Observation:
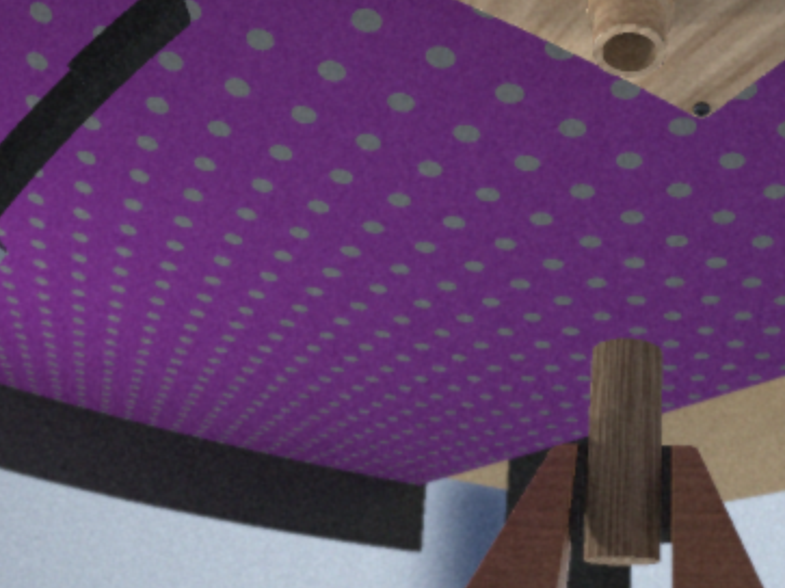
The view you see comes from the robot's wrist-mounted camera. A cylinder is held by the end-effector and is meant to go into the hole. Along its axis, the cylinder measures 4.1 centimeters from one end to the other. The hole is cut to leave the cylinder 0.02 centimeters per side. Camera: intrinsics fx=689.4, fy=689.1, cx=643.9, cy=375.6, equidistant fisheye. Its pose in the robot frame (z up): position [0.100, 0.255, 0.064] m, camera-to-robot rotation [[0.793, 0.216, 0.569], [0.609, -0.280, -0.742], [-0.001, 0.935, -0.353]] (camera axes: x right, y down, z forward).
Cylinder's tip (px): (627, 353)
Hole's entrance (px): (629, 52)
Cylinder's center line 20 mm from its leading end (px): (624, 450)
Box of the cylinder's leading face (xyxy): [592, 338, 662, 366]
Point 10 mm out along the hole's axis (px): (629, 78)
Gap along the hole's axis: 84.6 mm
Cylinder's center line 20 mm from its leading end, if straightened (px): (626, 451)
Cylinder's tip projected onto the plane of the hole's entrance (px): (631, 55)
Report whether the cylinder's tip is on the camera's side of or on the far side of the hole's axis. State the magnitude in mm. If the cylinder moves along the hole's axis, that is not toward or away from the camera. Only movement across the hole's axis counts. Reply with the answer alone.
0.9 mm to the far side
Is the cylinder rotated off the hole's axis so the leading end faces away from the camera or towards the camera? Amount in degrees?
1° away
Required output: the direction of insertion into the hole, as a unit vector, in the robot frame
[0.00, 0.00, -1.00]
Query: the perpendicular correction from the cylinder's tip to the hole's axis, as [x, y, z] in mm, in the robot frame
[-1.0, 0.4, 0.0]
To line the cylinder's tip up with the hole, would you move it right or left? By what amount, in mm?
0.6 mm left
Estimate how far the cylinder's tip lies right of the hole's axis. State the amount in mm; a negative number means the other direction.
0.6
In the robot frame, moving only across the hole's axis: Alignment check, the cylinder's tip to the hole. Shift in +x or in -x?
-x
